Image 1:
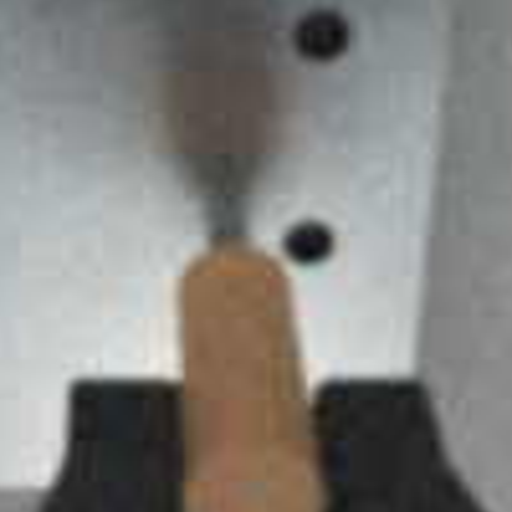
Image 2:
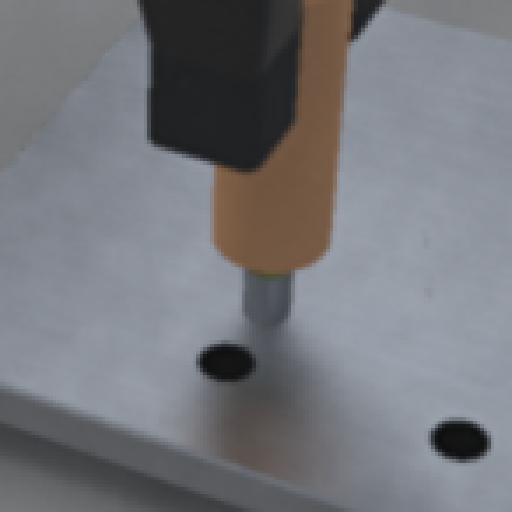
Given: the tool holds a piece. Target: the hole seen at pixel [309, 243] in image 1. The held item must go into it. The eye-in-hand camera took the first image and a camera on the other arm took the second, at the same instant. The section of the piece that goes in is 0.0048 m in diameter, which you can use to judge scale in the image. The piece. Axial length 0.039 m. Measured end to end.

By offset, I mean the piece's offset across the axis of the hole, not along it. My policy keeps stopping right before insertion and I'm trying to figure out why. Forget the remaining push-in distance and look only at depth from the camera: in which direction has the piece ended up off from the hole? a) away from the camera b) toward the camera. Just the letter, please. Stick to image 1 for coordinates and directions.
b

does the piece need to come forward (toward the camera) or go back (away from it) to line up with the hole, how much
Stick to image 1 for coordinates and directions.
back, 1.7 mm

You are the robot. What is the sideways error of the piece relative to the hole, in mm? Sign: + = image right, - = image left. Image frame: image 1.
-8.1 mm

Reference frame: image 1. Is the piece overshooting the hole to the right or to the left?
left

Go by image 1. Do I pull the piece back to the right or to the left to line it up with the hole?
right
